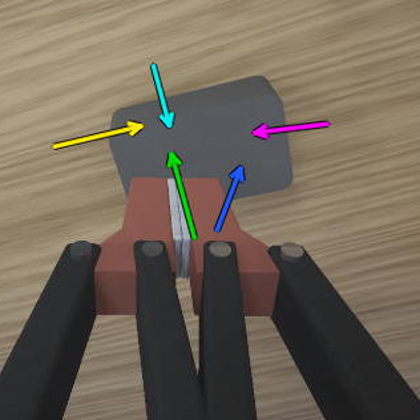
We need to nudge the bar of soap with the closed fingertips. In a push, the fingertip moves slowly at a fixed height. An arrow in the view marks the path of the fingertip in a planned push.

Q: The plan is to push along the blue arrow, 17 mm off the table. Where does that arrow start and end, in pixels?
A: From (217, 230) to (240, 168)

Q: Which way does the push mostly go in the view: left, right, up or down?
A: up

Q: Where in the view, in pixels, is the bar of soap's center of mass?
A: (199, 148)

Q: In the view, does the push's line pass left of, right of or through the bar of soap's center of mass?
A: Right of it

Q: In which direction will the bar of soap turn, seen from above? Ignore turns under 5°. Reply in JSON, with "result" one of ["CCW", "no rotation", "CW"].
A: {"result": "CCW"}
